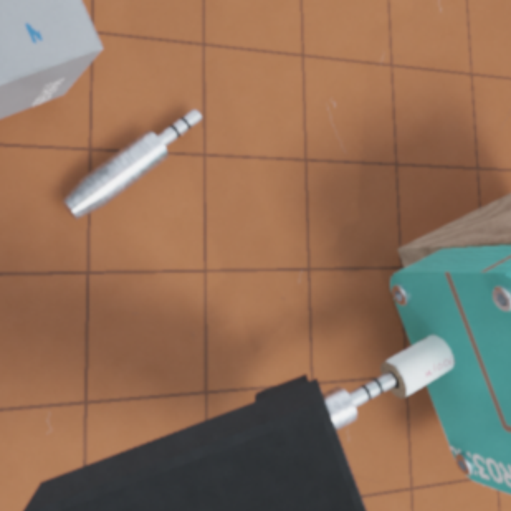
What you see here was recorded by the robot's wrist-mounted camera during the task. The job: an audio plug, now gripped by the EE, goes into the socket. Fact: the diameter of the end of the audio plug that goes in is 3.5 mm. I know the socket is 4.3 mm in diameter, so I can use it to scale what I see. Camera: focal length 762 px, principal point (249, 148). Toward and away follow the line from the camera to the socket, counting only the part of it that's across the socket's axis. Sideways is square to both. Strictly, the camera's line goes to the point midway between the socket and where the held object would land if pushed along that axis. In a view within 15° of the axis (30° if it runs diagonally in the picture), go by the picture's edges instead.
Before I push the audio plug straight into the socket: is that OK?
Yes. It's lined up and straight, so guide it straight in.
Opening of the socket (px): (393, 379)
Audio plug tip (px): (392, 378)
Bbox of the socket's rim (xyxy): [387, 371, 399, 388]
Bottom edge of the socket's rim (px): (398, 388)
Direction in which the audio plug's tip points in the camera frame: [0.85, -0.29, 0.43]
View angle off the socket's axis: 62°
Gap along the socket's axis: 0.2 mm
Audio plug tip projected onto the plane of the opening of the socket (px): (392, 377)
